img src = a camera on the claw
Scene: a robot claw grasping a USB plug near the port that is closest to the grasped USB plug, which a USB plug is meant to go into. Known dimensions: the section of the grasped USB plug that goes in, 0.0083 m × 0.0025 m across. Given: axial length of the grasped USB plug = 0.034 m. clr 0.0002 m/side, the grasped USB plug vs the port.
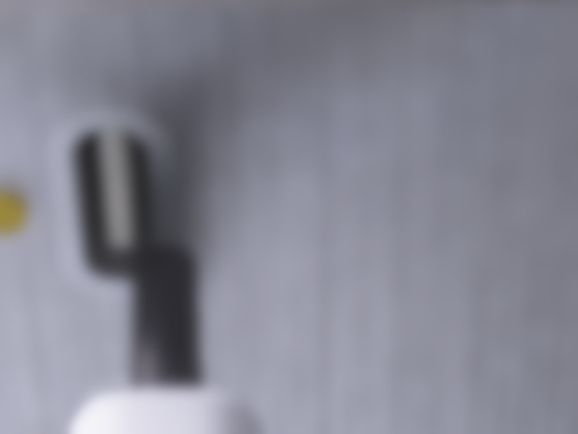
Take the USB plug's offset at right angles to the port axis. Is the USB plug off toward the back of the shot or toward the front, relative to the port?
Toward the back
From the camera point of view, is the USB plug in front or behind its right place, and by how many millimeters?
Behind, 4 mm
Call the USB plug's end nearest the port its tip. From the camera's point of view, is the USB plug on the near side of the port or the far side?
The far side.
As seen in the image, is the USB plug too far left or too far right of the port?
Too far right
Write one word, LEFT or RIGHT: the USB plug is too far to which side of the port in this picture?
RIGHT
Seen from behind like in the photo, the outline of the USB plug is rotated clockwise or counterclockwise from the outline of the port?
clockwise
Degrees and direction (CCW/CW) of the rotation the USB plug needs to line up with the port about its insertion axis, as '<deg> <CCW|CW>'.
3 CCW
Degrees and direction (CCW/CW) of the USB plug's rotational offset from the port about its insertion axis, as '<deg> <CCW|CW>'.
3 CW
